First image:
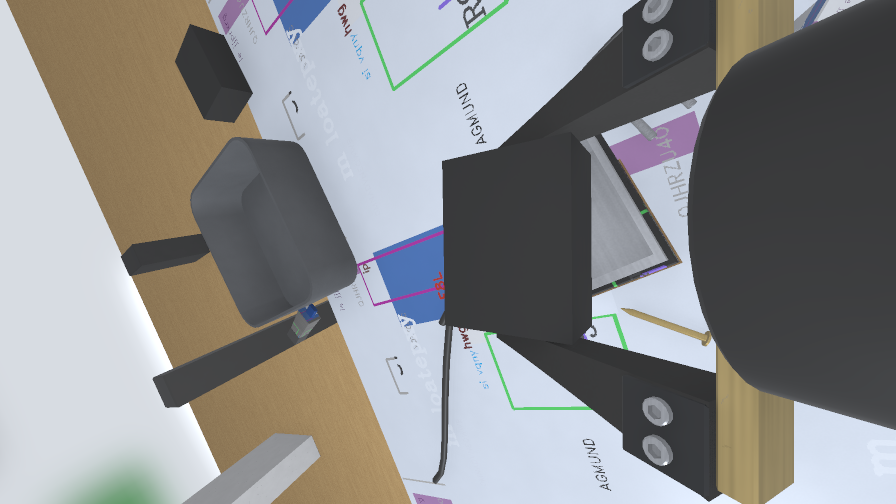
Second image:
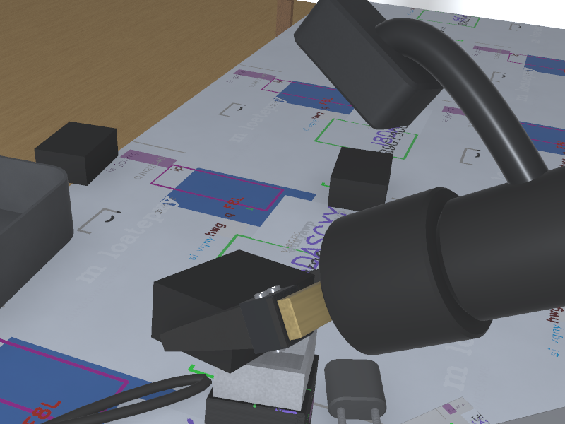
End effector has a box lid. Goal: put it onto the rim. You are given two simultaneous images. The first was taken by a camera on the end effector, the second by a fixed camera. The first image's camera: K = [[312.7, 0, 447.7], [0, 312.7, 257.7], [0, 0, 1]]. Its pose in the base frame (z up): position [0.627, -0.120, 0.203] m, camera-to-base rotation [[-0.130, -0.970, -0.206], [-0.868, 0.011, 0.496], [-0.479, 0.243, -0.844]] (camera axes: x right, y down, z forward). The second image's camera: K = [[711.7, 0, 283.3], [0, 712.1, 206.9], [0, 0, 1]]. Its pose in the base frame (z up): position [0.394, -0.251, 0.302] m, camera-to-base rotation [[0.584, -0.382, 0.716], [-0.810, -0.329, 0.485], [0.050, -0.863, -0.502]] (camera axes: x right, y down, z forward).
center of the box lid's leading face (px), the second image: [233, 332]
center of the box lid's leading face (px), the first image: [530, 242]
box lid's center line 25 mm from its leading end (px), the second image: [236, 284]
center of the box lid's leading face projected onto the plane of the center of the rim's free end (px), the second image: [232, 336]
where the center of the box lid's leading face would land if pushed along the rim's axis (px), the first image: [532, 242]
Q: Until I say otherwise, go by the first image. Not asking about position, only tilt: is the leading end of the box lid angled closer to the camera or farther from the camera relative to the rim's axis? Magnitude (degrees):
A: farther, 1°
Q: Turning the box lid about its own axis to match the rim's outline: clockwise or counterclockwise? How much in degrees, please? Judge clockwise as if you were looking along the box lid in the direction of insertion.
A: counterclockwise, 26°
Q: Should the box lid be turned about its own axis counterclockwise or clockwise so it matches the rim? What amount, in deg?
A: counterclockwise, 26°
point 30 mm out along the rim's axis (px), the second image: [275, 282]
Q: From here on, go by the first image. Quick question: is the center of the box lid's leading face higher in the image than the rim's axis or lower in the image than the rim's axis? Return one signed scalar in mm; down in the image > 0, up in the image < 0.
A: 13.2
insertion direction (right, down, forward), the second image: [-0.09, 0.96, 0.25]
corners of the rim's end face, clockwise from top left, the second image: [241, 312], [317, 323], [304, 374], [215, 360]
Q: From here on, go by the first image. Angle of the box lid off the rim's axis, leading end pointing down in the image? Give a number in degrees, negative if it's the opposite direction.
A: -1
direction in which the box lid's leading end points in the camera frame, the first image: [0.58, -0.03, 0.81]
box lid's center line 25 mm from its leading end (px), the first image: [503, 241]
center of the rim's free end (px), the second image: [270, 340]
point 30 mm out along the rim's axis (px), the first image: [543, 206]
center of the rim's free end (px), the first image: [570, 217]
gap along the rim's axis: 2.1 mm
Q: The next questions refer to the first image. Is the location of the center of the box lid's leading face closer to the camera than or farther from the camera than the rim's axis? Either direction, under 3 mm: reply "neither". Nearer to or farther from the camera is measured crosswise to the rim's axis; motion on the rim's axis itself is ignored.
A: farther
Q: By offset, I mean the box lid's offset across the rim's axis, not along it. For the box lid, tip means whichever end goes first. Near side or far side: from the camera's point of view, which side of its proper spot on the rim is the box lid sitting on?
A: Far side
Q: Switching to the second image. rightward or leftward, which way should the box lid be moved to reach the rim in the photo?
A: rightward
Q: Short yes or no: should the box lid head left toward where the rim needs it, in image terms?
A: No
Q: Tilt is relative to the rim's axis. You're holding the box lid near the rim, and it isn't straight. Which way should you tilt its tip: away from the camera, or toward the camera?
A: toward
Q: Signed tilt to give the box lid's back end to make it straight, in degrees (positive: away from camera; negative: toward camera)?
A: +2°
